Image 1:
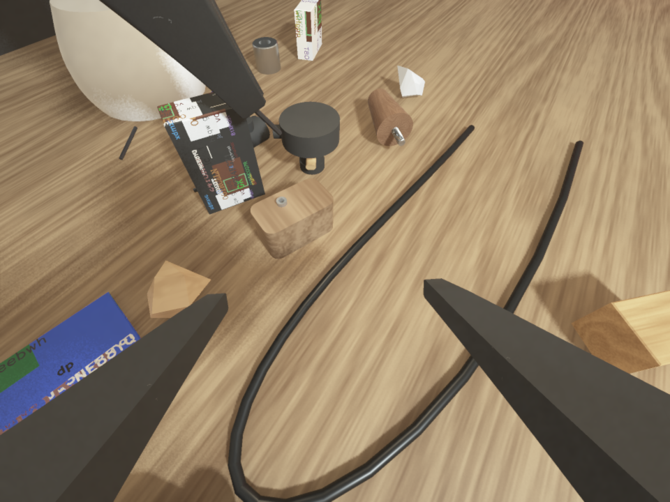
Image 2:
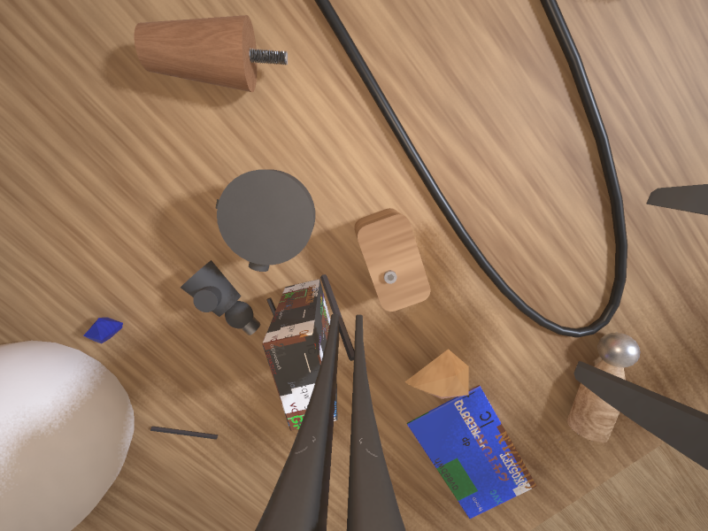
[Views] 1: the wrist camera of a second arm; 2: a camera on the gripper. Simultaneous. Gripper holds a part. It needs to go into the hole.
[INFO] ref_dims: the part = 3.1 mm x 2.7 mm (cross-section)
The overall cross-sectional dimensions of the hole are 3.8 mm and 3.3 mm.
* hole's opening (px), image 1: [281, 200]
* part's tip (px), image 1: [280, 133]
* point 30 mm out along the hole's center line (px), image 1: [274, 161]
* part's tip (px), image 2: [323, 276]
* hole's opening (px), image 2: [390, 277]
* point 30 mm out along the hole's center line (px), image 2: [401, 298]
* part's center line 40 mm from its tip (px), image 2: [351, 353]
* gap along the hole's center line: 22.7 mm
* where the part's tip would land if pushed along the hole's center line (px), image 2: [324, 263]
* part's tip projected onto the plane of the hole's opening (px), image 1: [284, 162]

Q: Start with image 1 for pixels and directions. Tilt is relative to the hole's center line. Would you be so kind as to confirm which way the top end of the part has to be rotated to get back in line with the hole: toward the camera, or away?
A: Away

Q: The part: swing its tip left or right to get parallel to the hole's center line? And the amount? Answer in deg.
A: left, 27 degrees

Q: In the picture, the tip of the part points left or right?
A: right

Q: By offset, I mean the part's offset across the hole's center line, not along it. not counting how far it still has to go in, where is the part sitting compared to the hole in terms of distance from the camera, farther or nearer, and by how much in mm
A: farther, 33.9 mm

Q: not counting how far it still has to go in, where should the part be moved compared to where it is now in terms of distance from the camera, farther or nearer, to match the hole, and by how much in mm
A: nearer, 33.9 mm

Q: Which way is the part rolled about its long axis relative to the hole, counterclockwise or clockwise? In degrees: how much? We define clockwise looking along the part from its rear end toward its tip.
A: Hard to tell from this view: somewhere between 29 degrees clockwise and 12 degrees counterclockwise. I'd look again from closer, or from another side.

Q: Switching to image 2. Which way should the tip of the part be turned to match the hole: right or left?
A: Right

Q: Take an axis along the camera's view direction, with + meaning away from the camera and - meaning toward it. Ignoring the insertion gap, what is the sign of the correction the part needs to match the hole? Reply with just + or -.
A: +
